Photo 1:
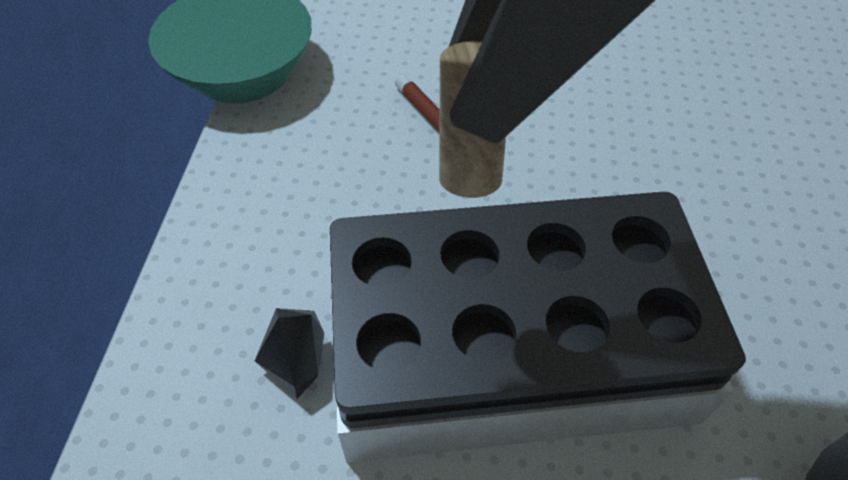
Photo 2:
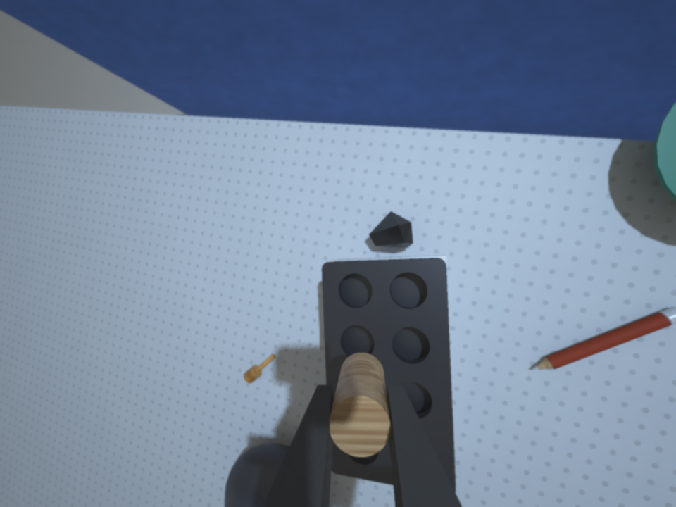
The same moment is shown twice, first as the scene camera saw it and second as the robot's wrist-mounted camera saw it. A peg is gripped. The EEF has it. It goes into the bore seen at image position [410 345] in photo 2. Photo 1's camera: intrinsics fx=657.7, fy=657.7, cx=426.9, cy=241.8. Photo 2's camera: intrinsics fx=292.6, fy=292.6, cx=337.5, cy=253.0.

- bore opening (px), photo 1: [469, 253]
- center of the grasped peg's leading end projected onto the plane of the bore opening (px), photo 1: [460, 290]
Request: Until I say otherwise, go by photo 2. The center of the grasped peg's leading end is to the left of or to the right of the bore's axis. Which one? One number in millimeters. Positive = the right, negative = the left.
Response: -21.6
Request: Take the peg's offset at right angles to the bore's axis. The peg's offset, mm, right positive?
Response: -21.6 mm
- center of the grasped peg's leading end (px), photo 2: [362, 374]
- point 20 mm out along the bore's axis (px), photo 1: [472, 229]
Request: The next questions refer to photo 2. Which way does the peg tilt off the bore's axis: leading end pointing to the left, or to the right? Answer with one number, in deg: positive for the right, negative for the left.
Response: -11
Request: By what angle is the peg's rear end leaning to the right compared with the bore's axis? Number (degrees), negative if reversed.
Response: 11
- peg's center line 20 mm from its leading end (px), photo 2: [361, 391]
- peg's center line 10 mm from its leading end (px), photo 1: [471, 155]
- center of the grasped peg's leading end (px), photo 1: [470, 178]
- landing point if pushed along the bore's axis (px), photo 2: [384, 334]
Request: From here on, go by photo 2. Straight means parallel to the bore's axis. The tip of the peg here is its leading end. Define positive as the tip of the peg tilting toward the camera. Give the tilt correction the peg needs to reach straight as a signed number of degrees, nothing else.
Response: 4
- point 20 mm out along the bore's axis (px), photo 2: [408, 354]
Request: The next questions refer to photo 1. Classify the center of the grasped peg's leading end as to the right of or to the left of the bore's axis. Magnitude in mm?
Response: 2.9 mm left
